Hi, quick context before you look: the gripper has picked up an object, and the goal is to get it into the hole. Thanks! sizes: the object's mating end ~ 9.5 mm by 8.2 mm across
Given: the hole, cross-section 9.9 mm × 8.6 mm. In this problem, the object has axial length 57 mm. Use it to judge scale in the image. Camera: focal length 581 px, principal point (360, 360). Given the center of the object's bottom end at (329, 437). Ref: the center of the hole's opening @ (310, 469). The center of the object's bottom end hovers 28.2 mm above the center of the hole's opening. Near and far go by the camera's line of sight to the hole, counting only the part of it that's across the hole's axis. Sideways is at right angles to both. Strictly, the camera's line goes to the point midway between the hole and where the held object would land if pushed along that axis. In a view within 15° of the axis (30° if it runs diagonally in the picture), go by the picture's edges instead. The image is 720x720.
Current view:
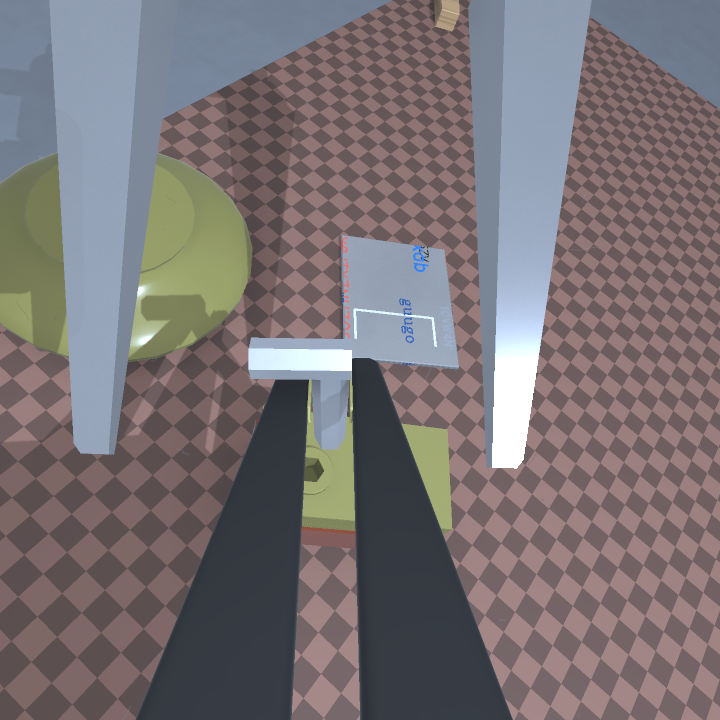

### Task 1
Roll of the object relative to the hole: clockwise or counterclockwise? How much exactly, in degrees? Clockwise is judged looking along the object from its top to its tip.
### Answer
2 deg counterclockwise
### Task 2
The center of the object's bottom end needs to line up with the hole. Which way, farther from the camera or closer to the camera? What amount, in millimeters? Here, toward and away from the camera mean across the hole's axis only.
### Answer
1.9 mm closer
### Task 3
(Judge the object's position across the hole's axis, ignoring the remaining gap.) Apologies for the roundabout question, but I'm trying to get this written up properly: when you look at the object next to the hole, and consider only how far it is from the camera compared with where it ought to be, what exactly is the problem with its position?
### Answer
It's too far from the camera
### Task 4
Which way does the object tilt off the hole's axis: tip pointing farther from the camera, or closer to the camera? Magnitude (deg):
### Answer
6 deg farther
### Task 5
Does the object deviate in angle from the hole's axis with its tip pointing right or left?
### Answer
right
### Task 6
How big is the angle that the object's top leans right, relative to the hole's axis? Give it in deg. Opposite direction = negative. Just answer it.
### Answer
-10
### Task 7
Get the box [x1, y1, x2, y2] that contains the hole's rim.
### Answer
[297, 457, 323, 482]
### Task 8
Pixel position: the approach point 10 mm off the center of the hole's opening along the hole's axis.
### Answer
(315, 460)
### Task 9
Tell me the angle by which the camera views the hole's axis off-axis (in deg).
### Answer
20
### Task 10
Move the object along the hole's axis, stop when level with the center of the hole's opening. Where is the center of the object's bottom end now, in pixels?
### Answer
(313, 464)
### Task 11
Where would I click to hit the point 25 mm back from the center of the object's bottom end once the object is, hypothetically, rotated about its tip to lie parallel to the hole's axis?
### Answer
(348, 406)
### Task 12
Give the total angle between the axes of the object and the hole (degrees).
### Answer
12
